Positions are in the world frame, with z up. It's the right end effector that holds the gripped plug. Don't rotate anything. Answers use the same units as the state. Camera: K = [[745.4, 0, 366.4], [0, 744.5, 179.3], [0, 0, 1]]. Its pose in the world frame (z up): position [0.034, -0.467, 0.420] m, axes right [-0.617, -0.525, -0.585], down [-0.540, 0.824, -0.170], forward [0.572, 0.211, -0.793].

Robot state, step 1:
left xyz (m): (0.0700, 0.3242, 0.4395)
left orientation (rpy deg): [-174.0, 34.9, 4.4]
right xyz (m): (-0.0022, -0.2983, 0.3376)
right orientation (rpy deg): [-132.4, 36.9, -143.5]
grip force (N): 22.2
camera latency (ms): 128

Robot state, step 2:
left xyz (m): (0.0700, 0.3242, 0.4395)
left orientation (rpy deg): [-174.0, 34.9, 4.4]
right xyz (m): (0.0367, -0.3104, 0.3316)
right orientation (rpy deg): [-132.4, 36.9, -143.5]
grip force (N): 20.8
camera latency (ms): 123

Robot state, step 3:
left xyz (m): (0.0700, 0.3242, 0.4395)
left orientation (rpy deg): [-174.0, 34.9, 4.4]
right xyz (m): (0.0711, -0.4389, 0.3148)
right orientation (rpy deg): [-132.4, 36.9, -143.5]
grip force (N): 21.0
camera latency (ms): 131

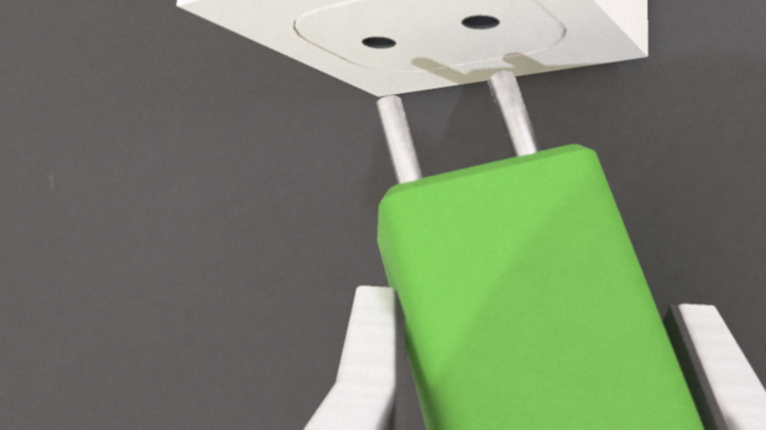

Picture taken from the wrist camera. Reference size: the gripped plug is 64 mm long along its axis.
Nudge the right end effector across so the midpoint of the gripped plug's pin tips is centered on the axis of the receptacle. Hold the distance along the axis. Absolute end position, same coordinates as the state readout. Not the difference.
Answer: (0.0720, -0.4383, 0.3189)

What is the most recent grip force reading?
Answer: 21.0 N

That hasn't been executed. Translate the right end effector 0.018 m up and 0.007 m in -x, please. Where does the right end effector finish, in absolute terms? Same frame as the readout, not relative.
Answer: (0.0641, -0.4389, 0.3328)
